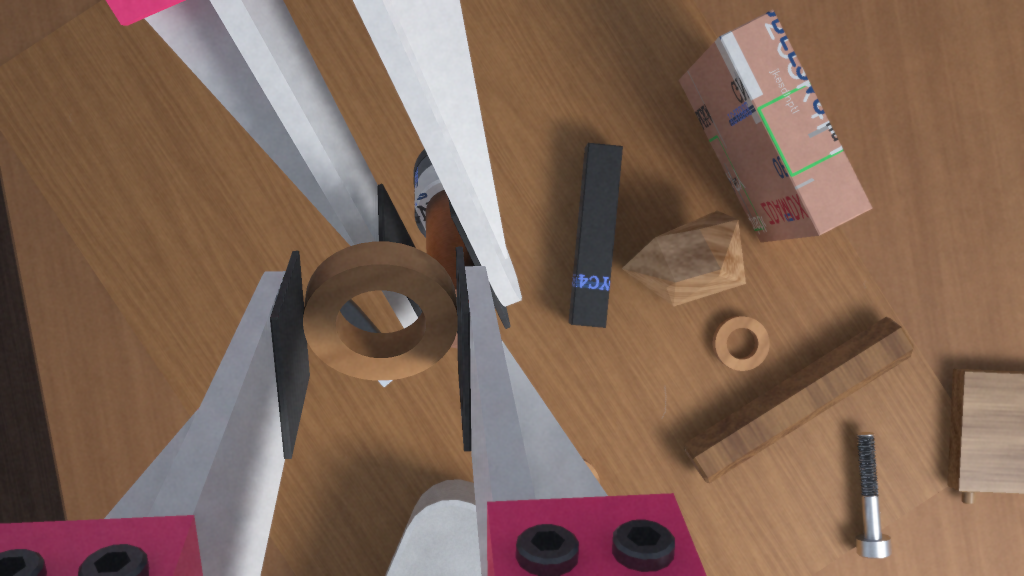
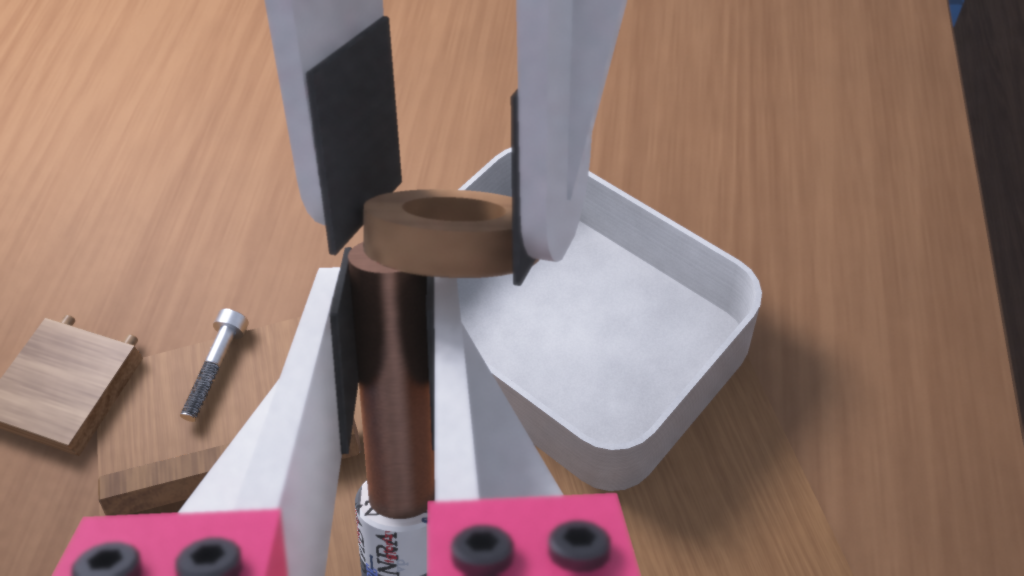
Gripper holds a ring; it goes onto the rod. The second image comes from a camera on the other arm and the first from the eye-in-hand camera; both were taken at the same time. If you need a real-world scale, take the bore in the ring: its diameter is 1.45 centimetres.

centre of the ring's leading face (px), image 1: (381, 300)
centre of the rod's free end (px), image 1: (462, 319)
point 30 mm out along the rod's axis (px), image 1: (470, 415)
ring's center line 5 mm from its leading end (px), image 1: (381, 320)
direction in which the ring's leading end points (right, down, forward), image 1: [-0.09, -0.63, 0.77]
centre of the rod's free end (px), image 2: (387, 254)
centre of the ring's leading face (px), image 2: (452, 252)
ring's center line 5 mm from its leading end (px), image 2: (454, 217)
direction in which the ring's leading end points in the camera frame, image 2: [-0.06, 0.95, 0.30]
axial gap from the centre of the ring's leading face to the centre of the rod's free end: 6.2 mm
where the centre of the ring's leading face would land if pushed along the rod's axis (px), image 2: (453, 290)
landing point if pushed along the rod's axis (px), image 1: (382, 283)

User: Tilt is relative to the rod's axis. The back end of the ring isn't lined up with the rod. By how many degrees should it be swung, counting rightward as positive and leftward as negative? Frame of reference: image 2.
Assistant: -4°

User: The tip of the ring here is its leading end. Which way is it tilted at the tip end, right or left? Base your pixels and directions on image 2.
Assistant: left

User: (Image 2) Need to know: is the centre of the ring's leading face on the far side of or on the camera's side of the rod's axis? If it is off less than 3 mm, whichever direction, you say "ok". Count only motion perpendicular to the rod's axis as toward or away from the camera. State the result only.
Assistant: camera's side

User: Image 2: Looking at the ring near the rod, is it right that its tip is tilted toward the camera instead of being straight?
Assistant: Yes

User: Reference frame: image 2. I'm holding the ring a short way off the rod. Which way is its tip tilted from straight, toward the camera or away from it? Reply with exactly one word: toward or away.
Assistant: toward

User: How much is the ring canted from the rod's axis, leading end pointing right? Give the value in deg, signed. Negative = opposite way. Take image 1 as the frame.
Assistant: -1

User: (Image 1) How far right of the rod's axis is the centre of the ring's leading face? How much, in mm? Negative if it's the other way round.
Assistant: -13.7

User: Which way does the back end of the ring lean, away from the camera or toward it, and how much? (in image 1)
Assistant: Away from the camera, 12 degrees.

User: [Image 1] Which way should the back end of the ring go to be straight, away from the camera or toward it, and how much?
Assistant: Toward the camera, 12 degrees.
